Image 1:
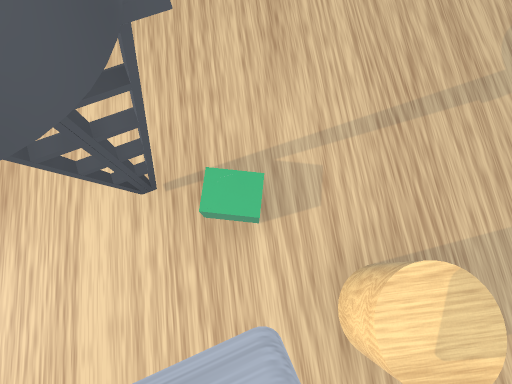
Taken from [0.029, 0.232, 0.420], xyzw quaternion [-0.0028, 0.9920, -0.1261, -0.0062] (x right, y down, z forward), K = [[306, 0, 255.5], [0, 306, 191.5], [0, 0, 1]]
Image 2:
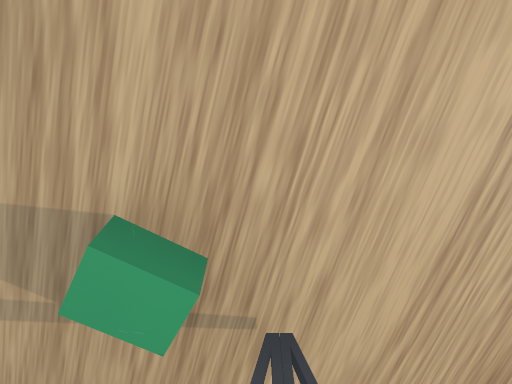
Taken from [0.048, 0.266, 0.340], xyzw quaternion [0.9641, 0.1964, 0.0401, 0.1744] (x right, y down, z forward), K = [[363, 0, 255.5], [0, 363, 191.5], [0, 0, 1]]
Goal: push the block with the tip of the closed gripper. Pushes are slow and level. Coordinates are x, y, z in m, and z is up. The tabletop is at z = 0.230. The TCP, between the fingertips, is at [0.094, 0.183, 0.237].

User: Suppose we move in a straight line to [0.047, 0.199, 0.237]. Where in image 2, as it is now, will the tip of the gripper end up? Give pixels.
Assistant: [167, 258]

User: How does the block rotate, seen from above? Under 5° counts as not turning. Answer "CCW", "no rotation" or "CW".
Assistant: CCW
